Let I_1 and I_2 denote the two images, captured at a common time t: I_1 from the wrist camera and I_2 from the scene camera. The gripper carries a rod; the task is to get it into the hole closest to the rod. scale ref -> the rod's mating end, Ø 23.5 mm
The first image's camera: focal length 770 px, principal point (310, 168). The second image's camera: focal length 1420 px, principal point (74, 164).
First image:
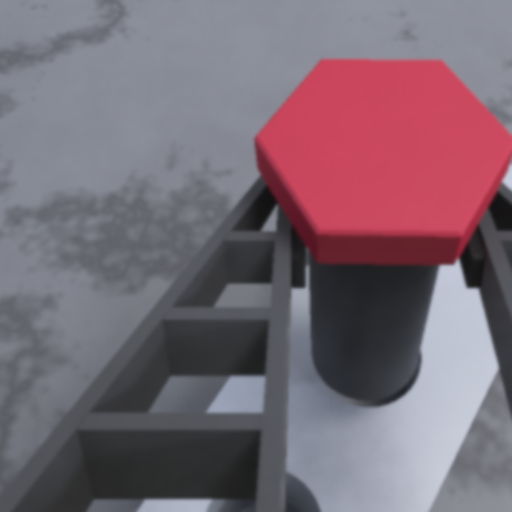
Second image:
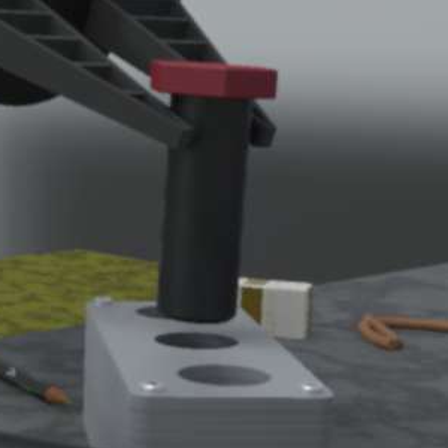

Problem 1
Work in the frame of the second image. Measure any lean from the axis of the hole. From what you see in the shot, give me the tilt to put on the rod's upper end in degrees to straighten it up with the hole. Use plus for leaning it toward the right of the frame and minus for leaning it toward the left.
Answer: -2°
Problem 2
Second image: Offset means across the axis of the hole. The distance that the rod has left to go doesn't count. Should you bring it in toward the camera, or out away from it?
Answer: In toward the camera
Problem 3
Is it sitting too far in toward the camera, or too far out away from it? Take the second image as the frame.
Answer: Too far out away from it
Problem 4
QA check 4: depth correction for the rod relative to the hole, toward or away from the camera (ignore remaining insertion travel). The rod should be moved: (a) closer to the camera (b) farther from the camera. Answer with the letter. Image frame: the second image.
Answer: a
